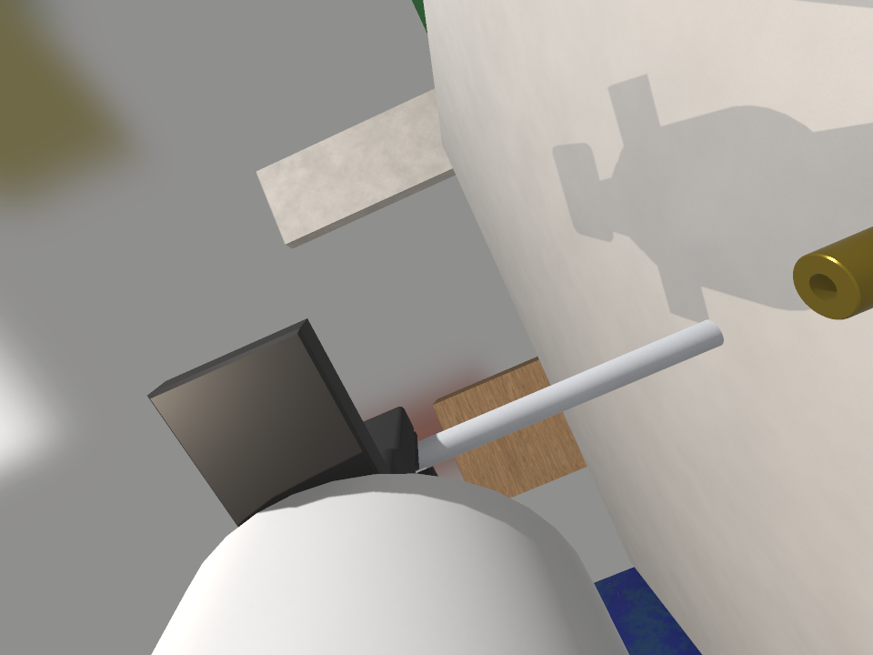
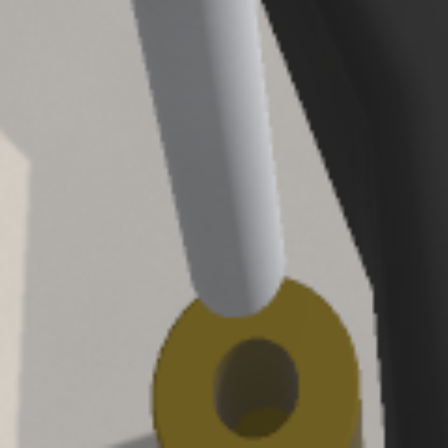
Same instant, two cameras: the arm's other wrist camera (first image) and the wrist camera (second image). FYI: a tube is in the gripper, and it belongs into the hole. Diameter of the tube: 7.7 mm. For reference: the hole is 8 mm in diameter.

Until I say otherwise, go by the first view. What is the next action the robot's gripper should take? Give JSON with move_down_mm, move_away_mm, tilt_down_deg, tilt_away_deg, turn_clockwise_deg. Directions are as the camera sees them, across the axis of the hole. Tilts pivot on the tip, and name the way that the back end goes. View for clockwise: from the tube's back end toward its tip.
{"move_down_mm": 0.2, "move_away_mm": 0.1, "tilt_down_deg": 0, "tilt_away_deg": 0, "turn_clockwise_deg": 0}
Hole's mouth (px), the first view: [822, 287]
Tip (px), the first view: [713, 332]
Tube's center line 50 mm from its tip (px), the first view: [542, 404]
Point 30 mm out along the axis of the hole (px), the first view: [716, 332]
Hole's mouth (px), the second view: [255, 387]
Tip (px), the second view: [237, 264]
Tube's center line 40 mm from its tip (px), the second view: [201, 43]
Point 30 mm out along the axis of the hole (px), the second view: [236, 268]
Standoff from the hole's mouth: 30.8 mm
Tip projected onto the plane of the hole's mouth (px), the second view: [257, 387]
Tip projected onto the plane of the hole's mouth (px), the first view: [822, 286]
